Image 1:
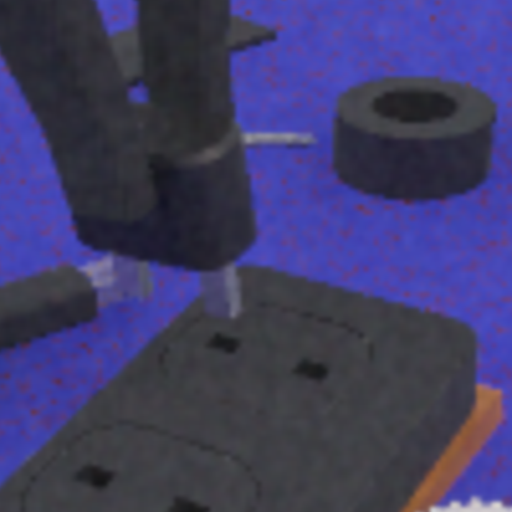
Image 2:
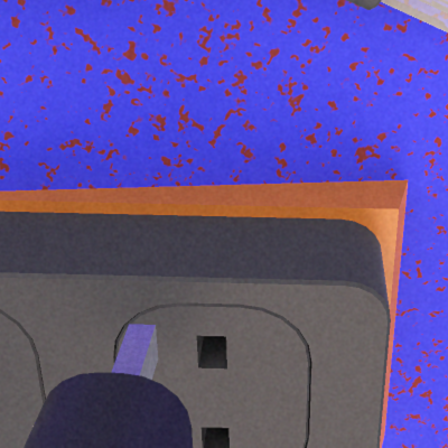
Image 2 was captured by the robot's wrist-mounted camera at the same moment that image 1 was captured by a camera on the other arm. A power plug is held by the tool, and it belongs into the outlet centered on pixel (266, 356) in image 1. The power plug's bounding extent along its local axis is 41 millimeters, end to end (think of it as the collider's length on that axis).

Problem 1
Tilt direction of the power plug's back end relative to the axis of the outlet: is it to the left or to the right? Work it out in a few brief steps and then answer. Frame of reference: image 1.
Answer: Leading end at (180, 303)
30 mm back along its center line: (153, 175)
If it were straight, that would be at (163, 175)
The difference has a component of 9.7 px to the left
At about 5.15 px/mm, that's 9.7 / 5.15 = 1.9 mm
Its back end leans asin(1.9 / 30) = 4° that way, so its leading end points to the right
Answer: Left
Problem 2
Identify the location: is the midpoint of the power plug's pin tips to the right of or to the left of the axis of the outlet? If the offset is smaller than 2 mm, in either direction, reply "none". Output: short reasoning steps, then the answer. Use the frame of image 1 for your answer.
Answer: Leading end at (180, 303), outlet at (266, 356)
Gap along the axis ≈ 14.5 mm
Pushed straight in, it lands at (187, 358)
Its miss has a component of 79.3 px to the left
Scale that way ≈ 4.62 px/mm
Offset = 79.3 / 4.62 = 17.2 mm
Answer: Left
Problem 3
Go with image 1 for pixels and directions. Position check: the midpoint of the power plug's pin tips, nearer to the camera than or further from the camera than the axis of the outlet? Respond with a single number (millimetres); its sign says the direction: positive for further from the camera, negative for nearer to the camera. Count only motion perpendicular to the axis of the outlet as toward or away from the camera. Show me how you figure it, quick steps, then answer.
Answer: Image 1: leading end at (180, 303), outlet at (266, 356)
Image 2: leading end at (149, 396), outlet at (213, 398)
Let g be the gap along the axis, d the offset away from image 1's camera, and s the offset to the right in image 1
s ≈ -17.2 mm
In image 1 it looks 12.5 mm out along the axis: 0.8 g + 0.6 d + 0.02 s = 12.5
In image 2 it looks 0.8 mm out along the axis: 0.73 g - 0.47 d + 0.5 s = 0.8
Solving: g = 14.3 mm, d = 2.3 mm
Answer: 2.3
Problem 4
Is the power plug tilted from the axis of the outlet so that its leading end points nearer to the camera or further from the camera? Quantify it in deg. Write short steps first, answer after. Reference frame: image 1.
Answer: If it were straight, the power plug would be seen about 56° from end-on
It's seen about 57° from end-on
Its back end leans 57 - 56 = 1° further from the camera, so its leading end points nearer to the camera
Answer: 1 degree nearer
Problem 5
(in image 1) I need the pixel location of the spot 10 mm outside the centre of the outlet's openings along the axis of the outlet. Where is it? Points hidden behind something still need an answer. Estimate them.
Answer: (263, 318)
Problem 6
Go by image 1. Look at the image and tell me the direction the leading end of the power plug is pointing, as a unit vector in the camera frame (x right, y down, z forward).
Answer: [0.13, 0.74, 0.66]
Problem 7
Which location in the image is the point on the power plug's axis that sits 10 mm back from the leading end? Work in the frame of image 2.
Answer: (134, 445)
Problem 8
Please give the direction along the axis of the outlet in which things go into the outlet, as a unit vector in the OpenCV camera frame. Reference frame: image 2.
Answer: [0.02, -0.44, 0.90]
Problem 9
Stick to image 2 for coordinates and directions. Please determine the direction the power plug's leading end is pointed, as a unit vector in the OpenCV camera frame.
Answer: [0.04, -0.39, 0.92]
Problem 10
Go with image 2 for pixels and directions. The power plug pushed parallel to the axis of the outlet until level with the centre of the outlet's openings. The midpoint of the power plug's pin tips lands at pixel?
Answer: (164, 332)
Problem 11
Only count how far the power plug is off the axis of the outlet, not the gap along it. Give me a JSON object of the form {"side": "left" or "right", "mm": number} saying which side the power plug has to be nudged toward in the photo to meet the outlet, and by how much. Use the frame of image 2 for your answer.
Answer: {"side": "right", "mm": 10.8}
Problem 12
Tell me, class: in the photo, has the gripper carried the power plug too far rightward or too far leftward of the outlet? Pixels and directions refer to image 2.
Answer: It has carried it too far leftward.
